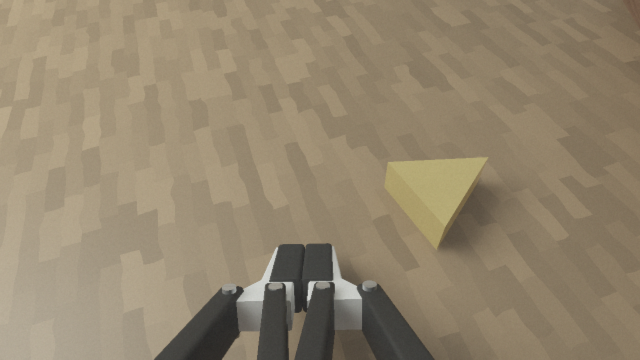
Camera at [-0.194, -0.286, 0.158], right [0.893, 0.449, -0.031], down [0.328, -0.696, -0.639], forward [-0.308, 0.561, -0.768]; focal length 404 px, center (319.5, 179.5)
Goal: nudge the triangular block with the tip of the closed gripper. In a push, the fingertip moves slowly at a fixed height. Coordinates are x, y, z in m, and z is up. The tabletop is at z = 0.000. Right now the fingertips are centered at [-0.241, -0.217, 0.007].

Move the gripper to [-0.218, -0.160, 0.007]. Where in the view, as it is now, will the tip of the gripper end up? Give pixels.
[403, 181]

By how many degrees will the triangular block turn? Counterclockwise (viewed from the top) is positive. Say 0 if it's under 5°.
-22

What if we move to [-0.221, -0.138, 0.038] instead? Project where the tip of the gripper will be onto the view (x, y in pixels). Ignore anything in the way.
[422, 102]

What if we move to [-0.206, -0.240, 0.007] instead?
[361, 347]

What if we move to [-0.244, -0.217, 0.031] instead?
[294, 224]
